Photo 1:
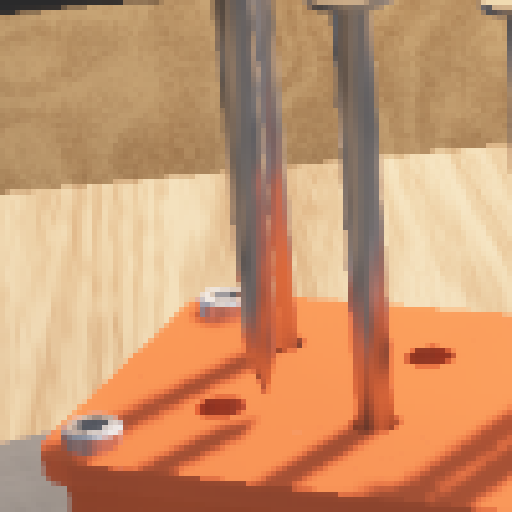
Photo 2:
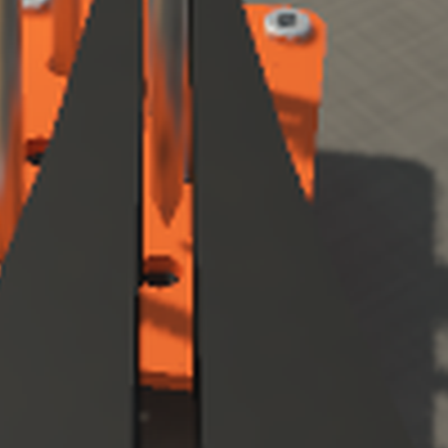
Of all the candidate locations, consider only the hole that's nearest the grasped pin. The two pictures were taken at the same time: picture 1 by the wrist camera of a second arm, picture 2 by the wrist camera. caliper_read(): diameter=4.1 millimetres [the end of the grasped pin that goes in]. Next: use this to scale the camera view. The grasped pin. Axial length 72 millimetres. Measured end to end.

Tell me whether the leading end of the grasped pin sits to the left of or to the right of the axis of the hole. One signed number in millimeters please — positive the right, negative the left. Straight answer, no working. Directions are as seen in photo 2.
0.6
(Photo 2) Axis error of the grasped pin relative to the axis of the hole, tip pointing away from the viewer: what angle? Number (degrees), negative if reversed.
1
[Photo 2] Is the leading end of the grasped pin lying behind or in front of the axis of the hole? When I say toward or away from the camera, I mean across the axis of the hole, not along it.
Behind
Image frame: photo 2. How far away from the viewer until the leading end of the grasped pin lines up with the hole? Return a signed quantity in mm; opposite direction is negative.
-5.5
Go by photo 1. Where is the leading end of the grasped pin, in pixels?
(265, 392)
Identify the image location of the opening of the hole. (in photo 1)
(220, 407)
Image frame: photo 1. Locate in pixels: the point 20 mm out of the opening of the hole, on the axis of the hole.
(205, 237)
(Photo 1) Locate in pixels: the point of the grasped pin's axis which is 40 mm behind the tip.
(234, 33)
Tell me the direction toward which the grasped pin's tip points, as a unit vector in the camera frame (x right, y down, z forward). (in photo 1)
[0.11, 0.91, 0.39]
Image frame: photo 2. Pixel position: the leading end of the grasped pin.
(167, 225)
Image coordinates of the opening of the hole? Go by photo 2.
(159, 270)
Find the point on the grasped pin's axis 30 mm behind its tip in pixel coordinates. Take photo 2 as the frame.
(167, 44)
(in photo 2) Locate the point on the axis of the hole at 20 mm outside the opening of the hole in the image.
(165, 154)
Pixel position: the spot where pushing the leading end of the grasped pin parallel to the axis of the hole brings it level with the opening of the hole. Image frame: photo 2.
(166, 238)
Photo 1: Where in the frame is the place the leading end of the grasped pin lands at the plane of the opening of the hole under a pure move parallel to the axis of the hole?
(267, 411)
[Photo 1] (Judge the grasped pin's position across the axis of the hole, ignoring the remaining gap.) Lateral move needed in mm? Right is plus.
-5.1 mm
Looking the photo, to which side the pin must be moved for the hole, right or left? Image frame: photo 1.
Left
